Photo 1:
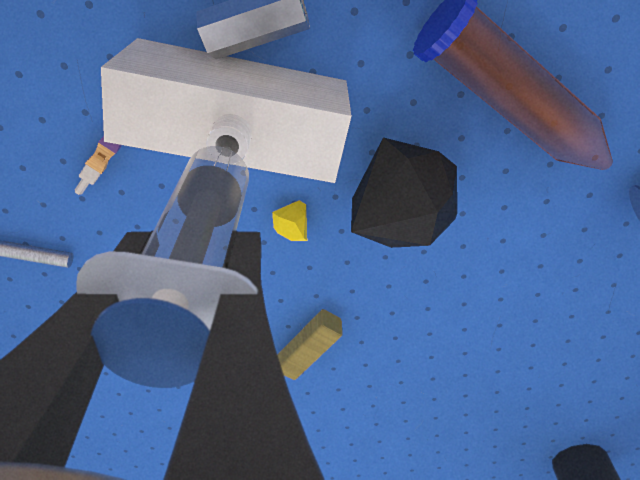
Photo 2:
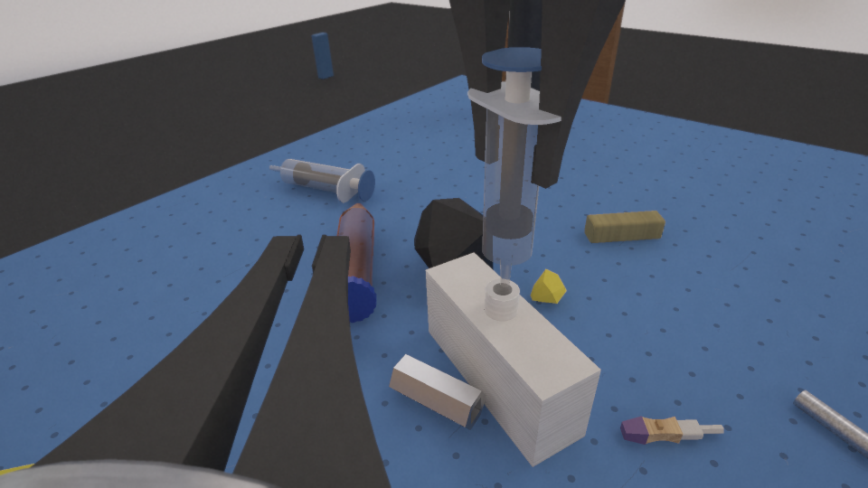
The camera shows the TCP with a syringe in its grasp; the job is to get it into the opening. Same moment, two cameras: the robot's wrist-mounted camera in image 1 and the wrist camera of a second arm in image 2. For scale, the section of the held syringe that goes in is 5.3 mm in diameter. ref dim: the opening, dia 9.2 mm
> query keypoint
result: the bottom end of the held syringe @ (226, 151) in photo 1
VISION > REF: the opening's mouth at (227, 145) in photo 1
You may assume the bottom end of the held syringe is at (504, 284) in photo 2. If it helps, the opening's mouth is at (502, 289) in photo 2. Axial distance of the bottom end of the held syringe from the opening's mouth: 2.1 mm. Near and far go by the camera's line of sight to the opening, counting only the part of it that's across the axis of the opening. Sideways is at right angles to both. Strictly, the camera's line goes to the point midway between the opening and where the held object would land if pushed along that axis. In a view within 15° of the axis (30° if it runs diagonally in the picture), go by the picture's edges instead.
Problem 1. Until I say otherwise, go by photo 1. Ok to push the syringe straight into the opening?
Yes. It's lined up and straight, so push it straight in.
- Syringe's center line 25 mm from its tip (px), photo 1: (215, 181)
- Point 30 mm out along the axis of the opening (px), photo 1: (213, 182)
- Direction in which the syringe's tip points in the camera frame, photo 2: [0.03, 0.82, 0.58]
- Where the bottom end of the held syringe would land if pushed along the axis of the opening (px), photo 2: (504, 287)
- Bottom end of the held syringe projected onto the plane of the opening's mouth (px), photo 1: (227, 149)
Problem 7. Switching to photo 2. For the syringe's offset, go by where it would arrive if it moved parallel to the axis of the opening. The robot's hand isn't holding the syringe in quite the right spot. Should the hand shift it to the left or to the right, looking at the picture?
It should shift it to the left.
